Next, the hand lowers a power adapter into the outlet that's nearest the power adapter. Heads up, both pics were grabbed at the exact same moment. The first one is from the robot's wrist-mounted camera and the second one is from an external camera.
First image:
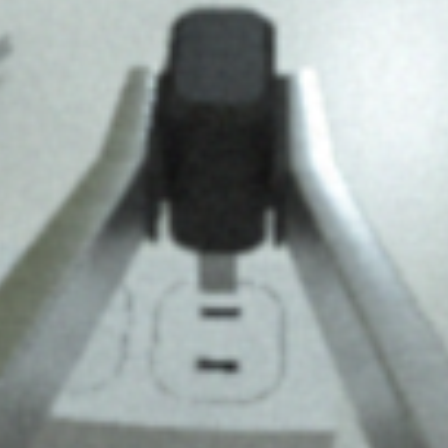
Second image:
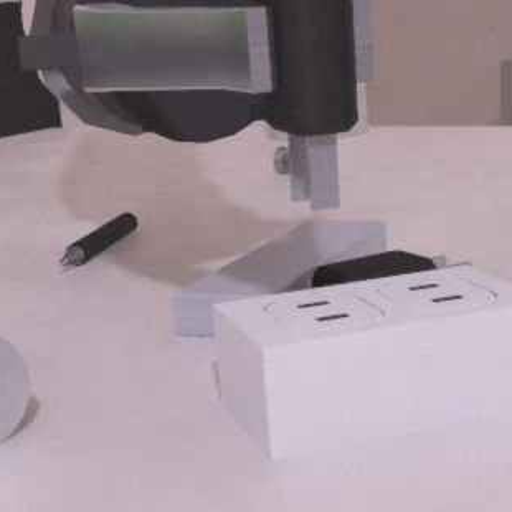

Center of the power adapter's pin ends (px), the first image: [219, 263]
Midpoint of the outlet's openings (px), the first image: [218, 338]
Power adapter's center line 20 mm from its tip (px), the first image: [220, 188]
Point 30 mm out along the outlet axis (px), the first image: [219, 244]
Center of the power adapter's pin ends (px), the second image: [315, 205]
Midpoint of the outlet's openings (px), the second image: [322, 310]
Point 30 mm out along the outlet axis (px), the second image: [314, 180]
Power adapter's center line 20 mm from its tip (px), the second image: [309, 113]
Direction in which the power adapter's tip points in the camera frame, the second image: [0.06, 0.94, 0.34]
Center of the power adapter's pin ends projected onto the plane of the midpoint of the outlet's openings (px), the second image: [322, 310]
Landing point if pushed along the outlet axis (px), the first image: [219, 338]

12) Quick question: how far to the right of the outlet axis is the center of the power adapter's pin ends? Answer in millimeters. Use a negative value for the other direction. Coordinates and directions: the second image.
-0.1

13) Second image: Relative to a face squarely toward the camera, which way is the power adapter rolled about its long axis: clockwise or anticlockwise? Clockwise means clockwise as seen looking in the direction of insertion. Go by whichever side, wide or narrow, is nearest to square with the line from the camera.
Anticlockwise
